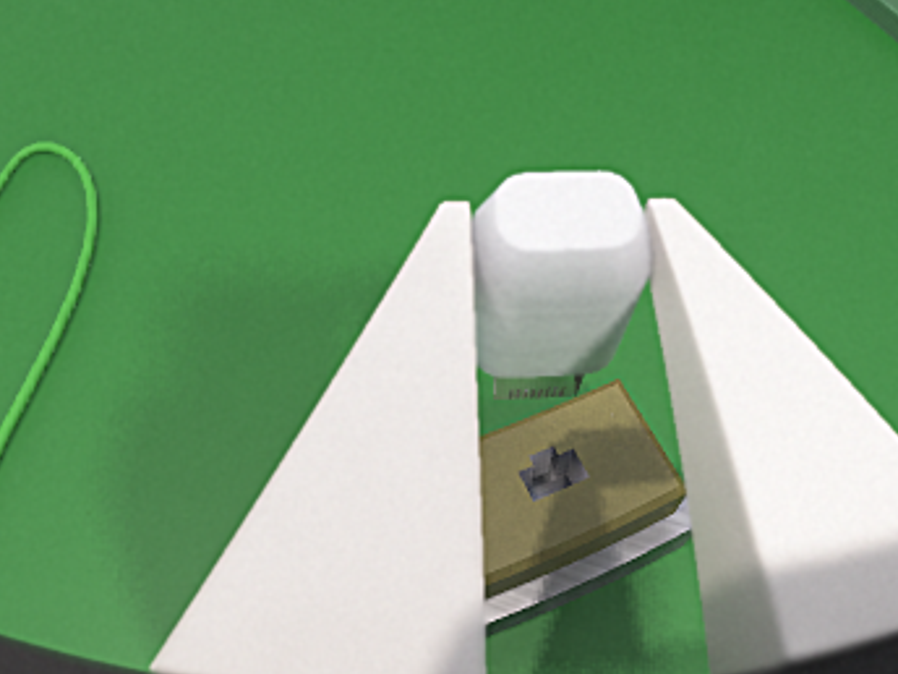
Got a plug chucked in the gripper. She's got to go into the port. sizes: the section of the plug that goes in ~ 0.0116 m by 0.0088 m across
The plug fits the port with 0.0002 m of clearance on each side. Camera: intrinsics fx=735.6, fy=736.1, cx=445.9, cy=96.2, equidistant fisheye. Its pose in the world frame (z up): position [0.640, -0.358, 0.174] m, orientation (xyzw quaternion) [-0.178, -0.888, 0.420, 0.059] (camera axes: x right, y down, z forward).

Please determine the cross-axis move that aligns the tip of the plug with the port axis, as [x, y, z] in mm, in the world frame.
[-6.1, 1.4, 0.0]
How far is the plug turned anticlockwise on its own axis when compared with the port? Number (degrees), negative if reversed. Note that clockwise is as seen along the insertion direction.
-22
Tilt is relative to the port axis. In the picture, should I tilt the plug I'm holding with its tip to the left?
No
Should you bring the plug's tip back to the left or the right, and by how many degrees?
The right, 3°
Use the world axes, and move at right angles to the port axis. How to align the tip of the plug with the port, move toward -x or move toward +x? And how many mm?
6.1 mm -x
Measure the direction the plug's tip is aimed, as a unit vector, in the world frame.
[-0.03, -0.13, -0.99]
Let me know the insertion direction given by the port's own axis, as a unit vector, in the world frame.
[0.00, 0.00, -1.00]
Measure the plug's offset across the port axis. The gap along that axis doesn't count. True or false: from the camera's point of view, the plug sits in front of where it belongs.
True
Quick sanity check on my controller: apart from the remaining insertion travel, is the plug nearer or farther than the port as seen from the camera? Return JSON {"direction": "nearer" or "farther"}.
{"direction": "nearer"}
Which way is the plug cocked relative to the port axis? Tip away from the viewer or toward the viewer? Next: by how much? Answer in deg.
7° away
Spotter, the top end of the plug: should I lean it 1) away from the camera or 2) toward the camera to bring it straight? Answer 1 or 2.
1
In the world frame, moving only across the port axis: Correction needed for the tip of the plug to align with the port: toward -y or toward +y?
+y
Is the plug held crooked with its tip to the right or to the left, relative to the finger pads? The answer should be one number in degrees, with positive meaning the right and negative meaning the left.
1
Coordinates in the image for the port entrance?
[553, 474]
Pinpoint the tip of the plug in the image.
[533, 377]
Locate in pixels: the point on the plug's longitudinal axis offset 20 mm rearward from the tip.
[546, 317]
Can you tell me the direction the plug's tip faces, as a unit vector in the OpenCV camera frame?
[0.03, 0.68, 0.73]
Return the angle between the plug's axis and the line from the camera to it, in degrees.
21
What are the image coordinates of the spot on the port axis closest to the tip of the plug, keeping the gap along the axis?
[576, 369]
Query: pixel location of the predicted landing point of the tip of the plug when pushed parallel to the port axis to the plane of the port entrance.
[521, 481]
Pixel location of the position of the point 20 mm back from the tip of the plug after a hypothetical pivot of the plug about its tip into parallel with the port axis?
[541, 299]
